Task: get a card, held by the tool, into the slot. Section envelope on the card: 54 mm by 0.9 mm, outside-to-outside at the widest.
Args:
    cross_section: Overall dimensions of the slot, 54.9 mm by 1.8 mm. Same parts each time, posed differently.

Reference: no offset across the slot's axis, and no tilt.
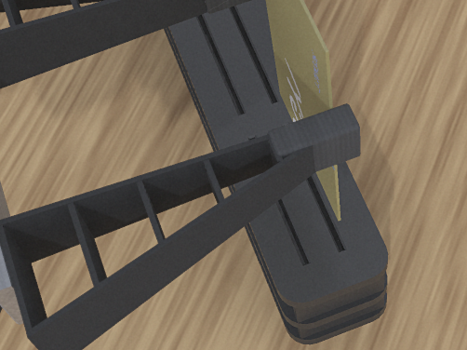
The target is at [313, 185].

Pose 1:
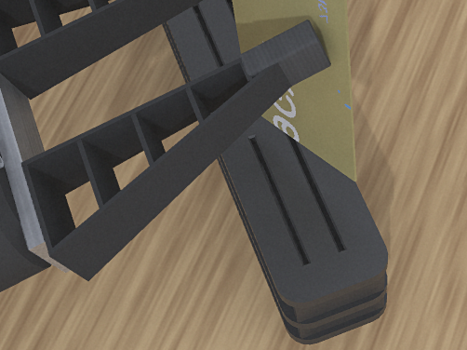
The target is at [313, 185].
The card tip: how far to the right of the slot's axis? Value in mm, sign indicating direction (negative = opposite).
-2.2
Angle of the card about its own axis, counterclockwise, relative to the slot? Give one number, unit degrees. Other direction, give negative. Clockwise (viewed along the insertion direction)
22
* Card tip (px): [301, 143]
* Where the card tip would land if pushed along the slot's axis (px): [303, 161]

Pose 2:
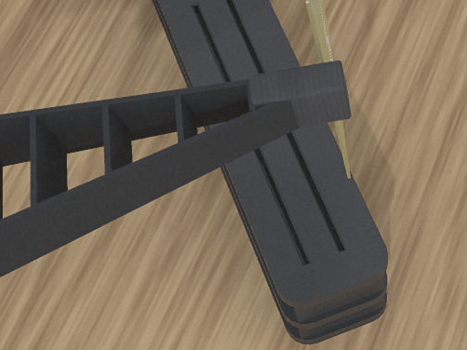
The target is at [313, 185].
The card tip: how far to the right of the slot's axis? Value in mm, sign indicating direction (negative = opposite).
10.8
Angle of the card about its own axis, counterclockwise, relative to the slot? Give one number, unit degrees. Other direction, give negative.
-15
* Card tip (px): [338, 102]
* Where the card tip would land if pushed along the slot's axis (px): [342, 173]

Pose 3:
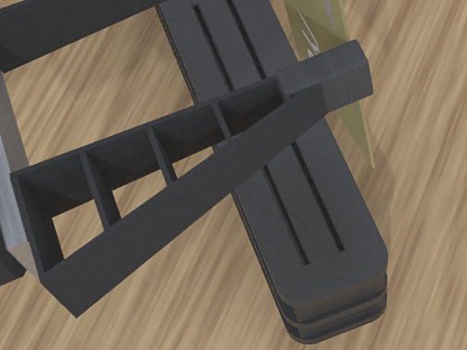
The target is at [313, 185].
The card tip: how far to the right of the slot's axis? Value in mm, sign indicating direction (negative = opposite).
10.0
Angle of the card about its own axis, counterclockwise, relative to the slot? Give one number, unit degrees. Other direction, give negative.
6
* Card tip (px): [335, 108]
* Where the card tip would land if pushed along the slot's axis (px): [338, 156]

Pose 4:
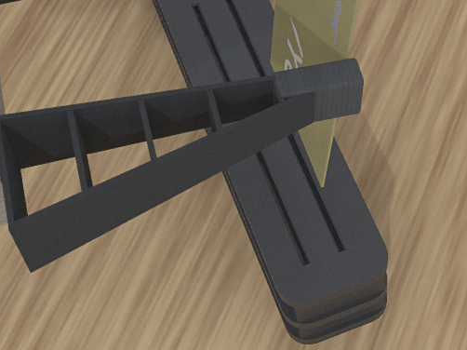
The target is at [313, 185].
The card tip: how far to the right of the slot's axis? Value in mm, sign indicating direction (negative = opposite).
-3.1
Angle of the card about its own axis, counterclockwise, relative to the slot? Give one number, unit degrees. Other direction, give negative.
-2
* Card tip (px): [296, 122]
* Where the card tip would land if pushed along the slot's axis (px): [300, 157]
